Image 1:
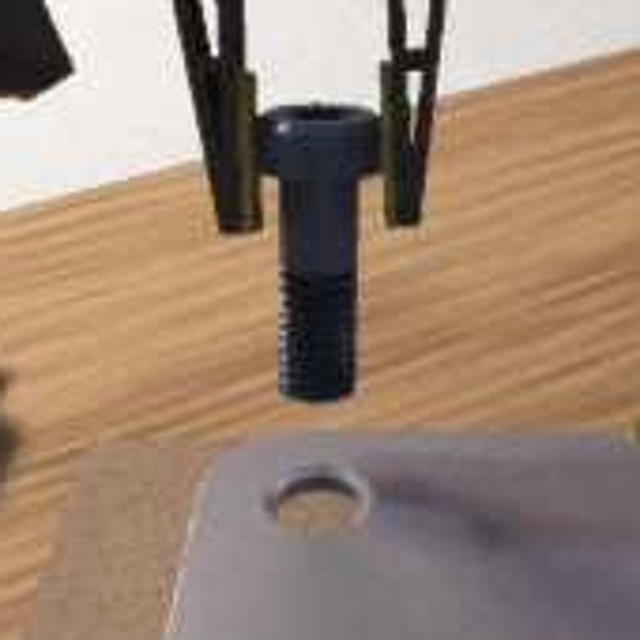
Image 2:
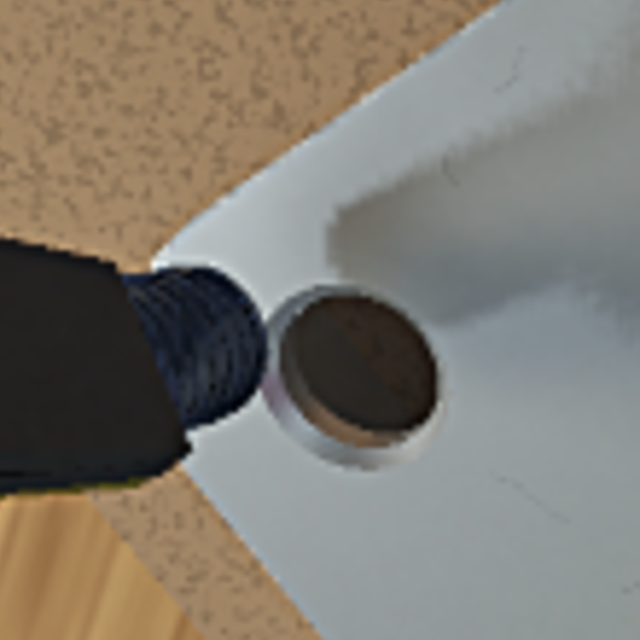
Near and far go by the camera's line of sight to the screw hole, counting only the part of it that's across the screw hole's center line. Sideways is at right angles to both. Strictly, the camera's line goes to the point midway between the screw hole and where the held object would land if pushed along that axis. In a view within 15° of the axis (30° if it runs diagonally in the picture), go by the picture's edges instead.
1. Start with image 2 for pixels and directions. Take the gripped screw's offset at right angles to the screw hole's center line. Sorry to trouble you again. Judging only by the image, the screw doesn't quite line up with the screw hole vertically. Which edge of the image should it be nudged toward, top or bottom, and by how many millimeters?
Bottom, 9.6 mm
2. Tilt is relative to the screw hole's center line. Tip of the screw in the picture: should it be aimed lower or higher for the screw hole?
higher
